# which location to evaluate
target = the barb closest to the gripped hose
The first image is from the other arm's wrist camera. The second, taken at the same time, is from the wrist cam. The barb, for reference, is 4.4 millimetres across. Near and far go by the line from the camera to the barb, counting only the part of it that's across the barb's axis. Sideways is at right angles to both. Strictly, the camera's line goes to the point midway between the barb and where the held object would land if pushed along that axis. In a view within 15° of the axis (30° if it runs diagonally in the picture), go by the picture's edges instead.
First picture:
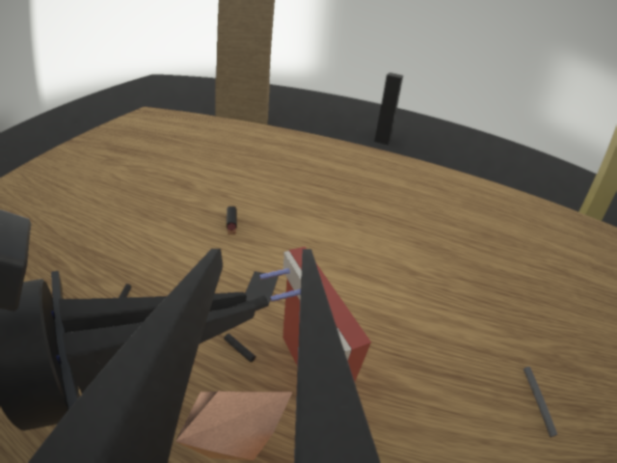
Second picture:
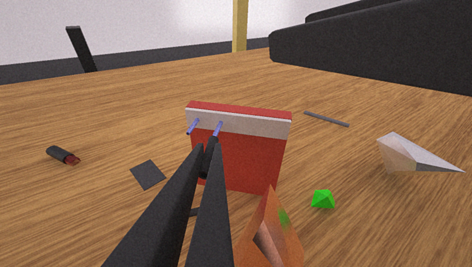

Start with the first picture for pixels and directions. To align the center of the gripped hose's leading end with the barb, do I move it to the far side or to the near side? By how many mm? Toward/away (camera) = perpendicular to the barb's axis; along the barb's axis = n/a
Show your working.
The first picture: leading end at (266, 300), barb at (271, 299)
The second picture: leading end at (213, 139), barb at (213, 137)
Let g be the gap along the axis, d the offset away from the first picture's camera, and s the offset downward in the first picture
s ≈ 0.0 mm
In the first picture it looks 3.5 mm out along the axis: 0.97 g + 0.25 d = 3.5
In the second picture it looks 1.5 mm out along the axis: 0.66 g + 0.72 d + 0.23 s = 1.5
Solving: g = 4.0 mm, d = -1.6 mm
=> 1.6 mm to the far side
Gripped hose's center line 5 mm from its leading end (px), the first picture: (259, 303)
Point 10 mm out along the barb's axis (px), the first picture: (257, 302)
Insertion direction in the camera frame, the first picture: [0.90, -0.18, 0.39]
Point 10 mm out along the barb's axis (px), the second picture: (210, 144)
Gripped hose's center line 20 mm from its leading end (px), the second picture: (209, 157)
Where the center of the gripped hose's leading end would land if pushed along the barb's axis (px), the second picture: (215, 136)
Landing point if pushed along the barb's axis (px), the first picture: (271, 299)
